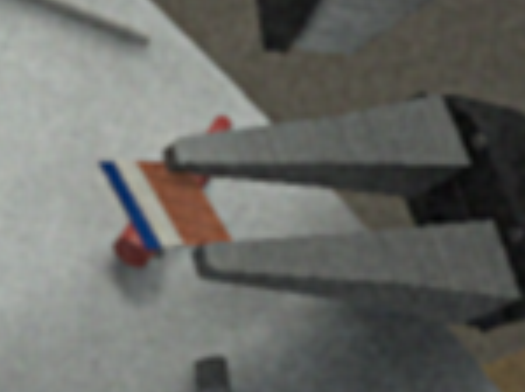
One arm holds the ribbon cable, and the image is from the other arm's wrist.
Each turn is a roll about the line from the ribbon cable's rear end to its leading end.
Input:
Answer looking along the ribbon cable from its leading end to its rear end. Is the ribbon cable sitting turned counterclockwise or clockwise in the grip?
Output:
counterclockwise
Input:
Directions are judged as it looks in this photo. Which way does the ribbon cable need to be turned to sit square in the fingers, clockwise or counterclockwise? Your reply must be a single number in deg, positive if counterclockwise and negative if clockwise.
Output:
-15
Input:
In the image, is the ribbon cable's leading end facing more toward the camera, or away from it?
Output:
toward
